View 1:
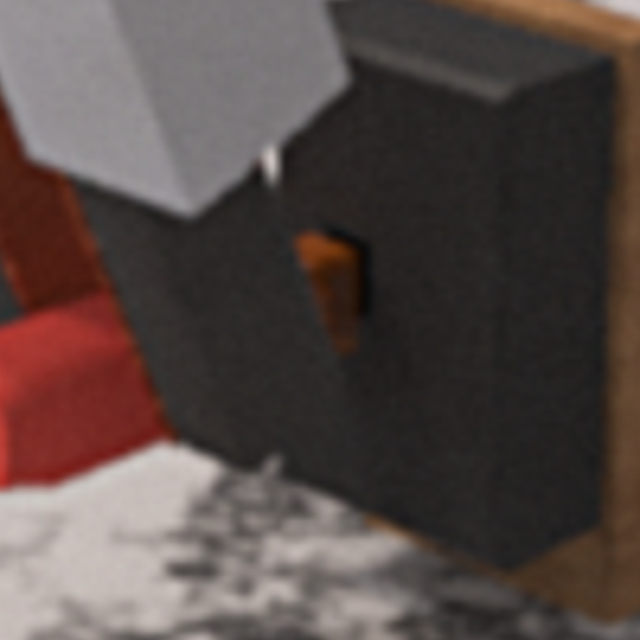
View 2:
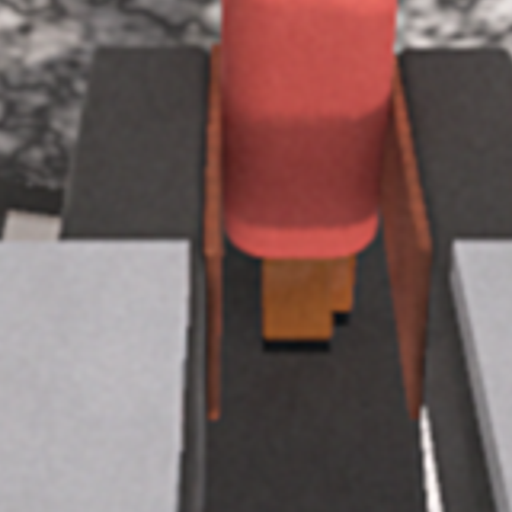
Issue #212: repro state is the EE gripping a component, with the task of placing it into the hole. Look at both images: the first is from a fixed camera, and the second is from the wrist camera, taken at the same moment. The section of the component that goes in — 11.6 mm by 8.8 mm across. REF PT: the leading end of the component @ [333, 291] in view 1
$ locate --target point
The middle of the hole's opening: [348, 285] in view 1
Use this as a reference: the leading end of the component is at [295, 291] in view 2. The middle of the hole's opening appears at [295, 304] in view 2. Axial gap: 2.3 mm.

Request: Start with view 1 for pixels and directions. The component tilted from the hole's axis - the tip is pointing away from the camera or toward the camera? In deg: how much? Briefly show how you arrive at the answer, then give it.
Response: If it were straight, the component would be seen about 49° from end-on
It's seen about 49° from end-on
Its tail end leans 49 - 49 = 0°
Answer: 0 deg
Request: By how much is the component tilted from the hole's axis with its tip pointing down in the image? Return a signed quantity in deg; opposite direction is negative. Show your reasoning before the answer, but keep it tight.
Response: Tip at [333, 291]
30 mm back along its center line: [123, 371]
If it were straight, that would be at [123, 371]
The difference has a component of 0.0 px up in the image
At about 9.92 px/mm, that's 0.0 / 9.92 = 0.0 mm
Its tail end leans asin(0.0 / 30) = 0° that way
Answer: 0
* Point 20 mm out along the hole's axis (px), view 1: [212, 337]
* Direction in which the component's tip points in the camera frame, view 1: [0.59, -0.29, 0.75]
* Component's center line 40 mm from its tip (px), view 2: [306, 17]
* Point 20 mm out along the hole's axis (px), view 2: [300, 182]
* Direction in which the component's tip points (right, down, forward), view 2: [0.00, 0.67, 0.74]
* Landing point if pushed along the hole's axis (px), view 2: [295, 304]
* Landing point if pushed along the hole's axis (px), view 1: [348, 285]
